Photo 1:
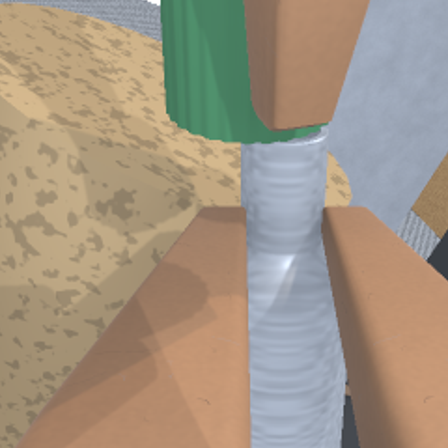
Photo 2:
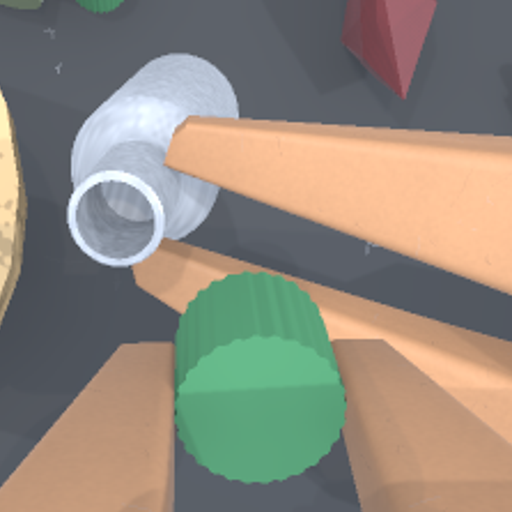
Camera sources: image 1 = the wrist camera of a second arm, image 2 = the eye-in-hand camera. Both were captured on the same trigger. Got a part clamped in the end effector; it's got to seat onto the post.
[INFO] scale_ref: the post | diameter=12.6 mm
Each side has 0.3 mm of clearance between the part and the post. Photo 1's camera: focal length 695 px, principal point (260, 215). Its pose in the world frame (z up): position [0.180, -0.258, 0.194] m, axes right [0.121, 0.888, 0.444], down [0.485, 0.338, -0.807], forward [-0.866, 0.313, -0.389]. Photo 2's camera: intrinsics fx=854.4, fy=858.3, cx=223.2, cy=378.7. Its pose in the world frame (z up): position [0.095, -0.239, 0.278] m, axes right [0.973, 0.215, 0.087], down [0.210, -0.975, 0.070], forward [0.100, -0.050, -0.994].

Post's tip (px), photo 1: (285, 129)
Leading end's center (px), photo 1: (250, 107)
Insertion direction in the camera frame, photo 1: [-0.01, 0.90, 0.43]
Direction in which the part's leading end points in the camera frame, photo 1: [-0.02, 0.85, 0.53]
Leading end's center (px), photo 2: (250, 340)
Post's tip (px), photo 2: (115, 220)
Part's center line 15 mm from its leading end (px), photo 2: (259, 405)
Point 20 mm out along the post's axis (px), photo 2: (79, 277)
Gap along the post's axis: 9.4 mm
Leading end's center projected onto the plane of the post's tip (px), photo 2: (254, 310)
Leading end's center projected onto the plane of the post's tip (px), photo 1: (249, 185)
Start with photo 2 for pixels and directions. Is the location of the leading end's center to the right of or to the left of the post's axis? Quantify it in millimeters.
Right, 20.7 mm
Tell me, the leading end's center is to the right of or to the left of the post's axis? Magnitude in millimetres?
Right, 20.7 mm
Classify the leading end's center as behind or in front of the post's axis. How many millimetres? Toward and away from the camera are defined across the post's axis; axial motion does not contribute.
Behind, 5.5 mm
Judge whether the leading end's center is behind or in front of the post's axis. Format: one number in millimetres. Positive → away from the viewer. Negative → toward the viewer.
5.5
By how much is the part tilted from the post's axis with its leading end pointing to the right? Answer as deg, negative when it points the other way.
-7
